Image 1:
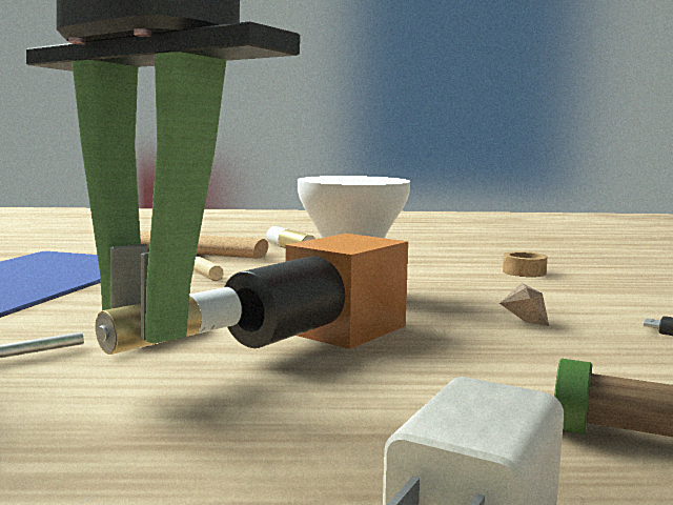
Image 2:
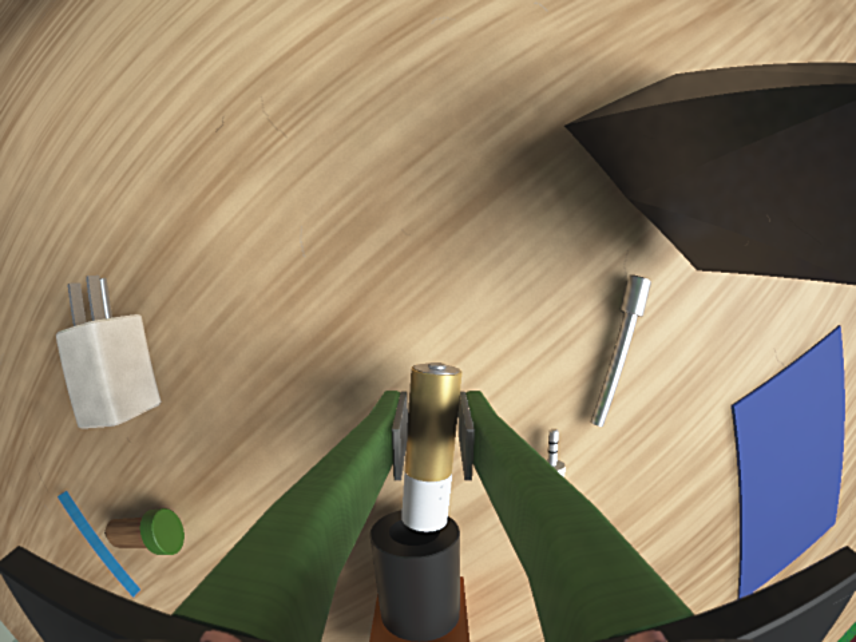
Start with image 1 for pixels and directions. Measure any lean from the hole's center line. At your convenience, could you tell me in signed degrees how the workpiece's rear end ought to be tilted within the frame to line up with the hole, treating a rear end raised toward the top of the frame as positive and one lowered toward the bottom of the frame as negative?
-2°
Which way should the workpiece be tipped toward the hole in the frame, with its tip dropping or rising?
rising
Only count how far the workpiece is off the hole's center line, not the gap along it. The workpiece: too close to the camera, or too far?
Too far
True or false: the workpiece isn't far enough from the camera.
False
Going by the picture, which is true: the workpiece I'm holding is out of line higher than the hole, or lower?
higher
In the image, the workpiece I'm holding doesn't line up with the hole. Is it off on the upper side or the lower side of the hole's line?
upper
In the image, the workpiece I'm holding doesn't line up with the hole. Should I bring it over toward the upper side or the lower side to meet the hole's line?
lower
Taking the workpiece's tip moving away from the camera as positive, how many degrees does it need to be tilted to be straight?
6°
